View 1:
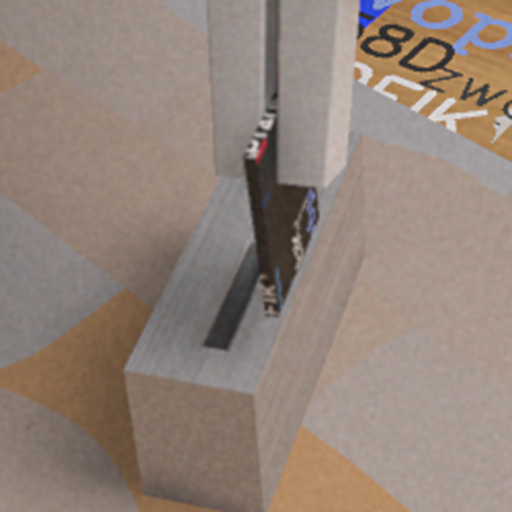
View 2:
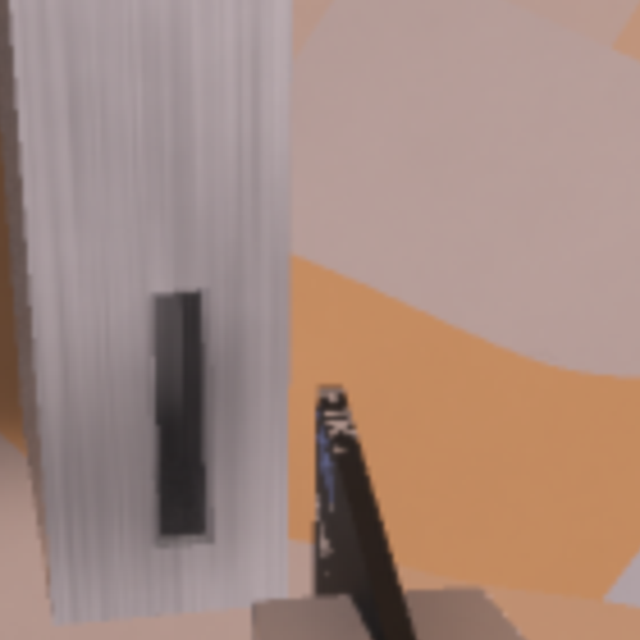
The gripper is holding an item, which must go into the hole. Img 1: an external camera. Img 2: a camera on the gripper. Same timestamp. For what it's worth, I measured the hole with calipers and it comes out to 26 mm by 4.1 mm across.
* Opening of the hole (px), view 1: x=238, y=292
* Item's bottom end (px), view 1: x=293, y=266
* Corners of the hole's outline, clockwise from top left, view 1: x=249, y=239, x=272, y=243, x=226, y=348, x=202, y=343
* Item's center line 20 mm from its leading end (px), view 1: x=281, y=169
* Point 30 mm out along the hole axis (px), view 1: x=226, y=151
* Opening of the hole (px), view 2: x=181, y=423
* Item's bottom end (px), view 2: x=326, y=501
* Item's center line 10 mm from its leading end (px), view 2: x=347, y=579
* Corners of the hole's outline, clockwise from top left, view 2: x=153, y=299, x=202, y=295, x=207, y=538, x=161, y=542
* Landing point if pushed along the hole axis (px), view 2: x=302, y=431
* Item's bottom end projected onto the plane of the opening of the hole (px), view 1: x=296, y=311
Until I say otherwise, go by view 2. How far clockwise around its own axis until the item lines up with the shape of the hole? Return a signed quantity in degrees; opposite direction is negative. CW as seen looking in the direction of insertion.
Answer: 0
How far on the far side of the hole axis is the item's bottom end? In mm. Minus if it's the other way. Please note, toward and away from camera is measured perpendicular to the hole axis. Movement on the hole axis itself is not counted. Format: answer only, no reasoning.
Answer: 5
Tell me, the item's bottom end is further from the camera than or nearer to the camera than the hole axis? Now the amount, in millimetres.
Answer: 5 mm further
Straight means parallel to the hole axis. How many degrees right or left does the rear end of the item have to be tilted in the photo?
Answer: 3° right.
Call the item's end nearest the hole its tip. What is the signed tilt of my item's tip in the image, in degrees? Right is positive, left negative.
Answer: 3°
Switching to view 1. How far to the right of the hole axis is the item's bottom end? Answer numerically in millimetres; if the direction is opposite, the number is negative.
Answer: 9
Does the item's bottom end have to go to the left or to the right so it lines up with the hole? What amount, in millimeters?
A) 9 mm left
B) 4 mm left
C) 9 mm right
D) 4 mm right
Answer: A
